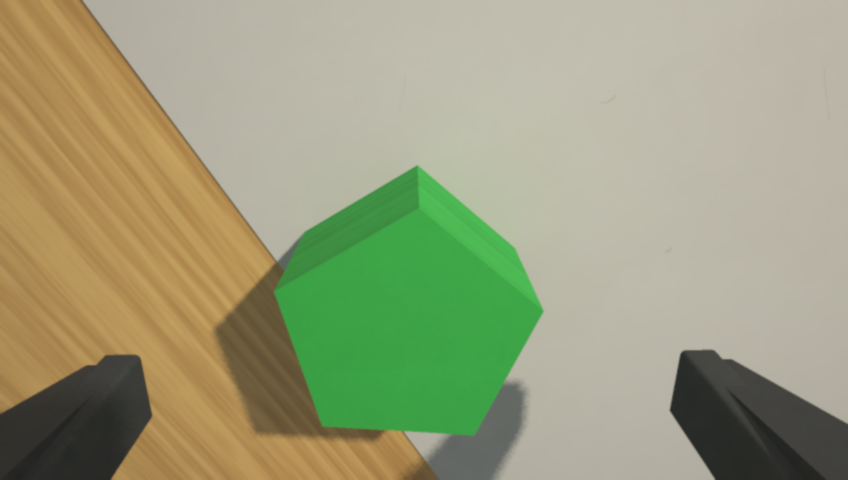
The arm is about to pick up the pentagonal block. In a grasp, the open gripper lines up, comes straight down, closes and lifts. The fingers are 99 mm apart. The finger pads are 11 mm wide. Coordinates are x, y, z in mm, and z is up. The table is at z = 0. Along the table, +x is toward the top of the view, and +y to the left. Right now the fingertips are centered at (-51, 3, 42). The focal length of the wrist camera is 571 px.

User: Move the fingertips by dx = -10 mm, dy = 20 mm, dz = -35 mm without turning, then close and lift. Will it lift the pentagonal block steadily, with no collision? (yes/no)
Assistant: yes
